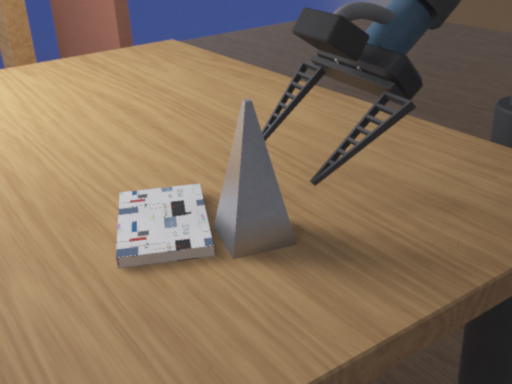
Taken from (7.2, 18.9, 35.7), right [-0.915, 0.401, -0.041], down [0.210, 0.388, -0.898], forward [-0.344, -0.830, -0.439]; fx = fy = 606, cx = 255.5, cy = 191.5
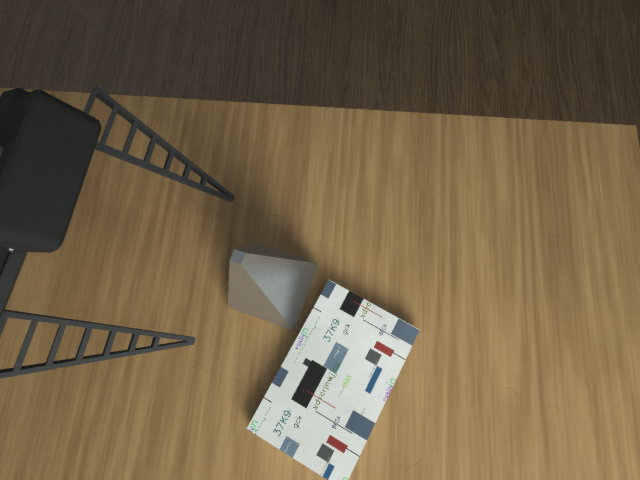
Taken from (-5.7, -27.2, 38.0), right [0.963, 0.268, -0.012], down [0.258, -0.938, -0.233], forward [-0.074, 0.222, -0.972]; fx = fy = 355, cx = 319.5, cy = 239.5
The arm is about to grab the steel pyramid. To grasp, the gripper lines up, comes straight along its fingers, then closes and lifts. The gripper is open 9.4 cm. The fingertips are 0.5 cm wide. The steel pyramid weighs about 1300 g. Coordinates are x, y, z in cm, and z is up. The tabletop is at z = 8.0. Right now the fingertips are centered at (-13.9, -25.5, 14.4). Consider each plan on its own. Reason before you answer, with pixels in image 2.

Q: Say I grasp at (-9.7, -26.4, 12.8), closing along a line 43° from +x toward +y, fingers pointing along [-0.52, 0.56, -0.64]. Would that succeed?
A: Open fingertips: (211, 329) and (331, 267)
Their height above the table: 4.8 cm
Way in: clear.
The fingers overlap it by 1.3 cm from their tips.
They meet a corner or a slope.
That's too steep for friction to hold.
Answer: No.

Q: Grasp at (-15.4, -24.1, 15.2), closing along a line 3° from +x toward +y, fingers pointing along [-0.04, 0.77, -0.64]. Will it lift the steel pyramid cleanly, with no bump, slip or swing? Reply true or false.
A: Open fingertips: (128, 222) and (264, 253)
Their height above the table: 7.2 cm
Way in: a finger hits the steel pyramid at (253, 286).
Answer: false
